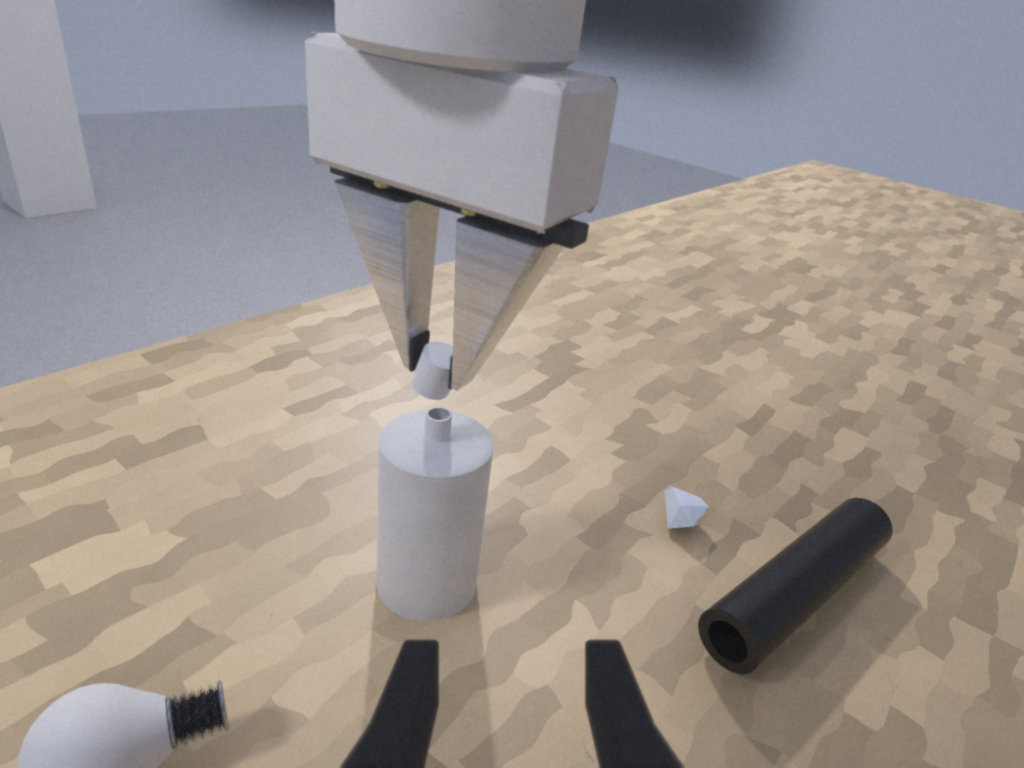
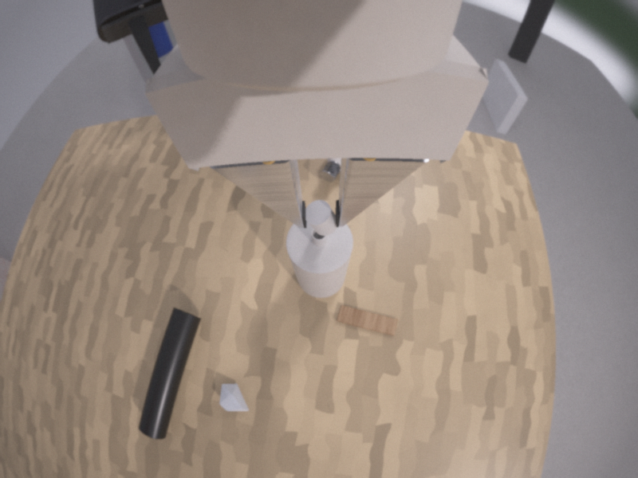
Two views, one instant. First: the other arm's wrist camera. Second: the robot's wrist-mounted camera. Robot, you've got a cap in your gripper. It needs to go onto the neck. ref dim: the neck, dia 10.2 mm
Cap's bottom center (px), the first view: [430, 386]
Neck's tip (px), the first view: [438, 413]
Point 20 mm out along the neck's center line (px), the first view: [442, 369]
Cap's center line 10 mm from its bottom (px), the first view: [438, 367]
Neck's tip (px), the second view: [319, 233]
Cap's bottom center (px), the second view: [326, 224]
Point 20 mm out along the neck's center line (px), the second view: [318, 218]
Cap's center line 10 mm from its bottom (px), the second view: [320, 216]
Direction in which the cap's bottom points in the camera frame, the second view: [0.32, 0.35, 0.88]
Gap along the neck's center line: 11 mm
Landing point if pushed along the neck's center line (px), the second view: [326, 231]
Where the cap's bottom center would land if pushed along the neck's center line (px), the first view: [428, 410]

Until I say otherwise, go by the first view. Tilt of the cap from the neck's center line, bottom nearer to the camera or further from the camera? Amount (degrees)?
Further, 9 deg

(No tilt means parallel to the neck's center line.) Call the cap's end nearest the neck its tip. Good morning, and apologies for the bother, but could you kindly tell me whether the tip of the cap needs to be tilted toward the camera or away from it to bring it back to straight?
Toward

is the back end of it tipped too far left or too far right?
right

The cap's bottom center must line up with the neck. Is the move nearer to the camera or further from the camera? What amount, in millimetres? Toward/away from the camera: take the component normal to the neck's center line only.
Nearer, 2 mm

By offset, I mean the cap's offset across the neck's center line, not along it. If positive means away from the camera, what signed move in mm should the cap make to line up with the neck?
-2 mm

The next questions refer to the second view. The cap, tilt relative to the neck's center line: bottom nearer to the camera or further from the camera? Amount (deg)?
Further, 2 deg
